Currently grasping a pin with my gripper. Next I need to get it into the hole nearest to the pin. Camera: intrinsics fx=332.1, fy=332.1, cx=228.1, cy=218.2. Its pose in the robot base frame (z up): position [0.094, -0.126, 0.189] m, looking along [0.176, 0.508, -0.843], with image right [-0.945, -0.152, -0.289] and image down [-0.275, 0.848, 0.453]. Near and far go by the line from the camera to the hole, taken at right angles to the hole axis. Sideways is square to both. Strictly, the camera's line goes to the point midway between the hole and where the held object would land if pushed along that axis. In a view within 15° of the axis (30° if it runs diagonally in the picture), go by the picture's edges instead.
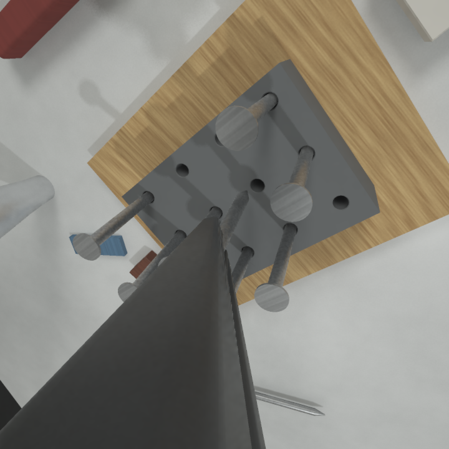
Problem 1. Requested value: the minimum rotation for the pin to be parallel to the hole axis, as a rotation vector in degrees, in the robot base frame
[-1, 2, 0]
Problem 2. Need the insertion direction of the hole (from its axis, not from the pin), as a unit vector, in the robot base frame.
[0.00, 0.00, -1.00]
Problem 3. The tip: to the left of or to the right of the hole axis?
Left
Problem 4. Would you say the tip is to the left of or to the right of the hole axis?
Left
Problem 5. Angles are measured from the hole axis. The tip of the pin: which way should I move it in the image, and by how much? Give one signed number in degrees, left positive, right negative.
-2°
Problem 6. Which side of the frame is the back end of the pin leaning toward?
Right
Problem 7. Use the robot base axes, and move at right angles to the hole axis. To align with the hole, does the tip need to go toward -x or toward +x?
-x
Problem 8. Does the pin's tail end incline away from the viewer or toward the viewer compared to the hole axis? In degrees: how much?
Toward, 1 deg
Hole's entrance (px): (257, 185)
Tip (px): (246, 190)
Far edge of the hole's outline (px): (253, 191)
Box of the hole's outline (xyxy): [250, 179, 264, 192]
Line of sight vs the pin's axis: 25 deg
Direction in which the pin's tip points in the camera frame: [0.25, -0.45, 0.86]
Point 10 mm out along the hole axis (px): (252, 194)
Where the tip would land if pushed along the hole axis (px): (250, 184)
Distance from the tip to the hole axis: 3.5 mm
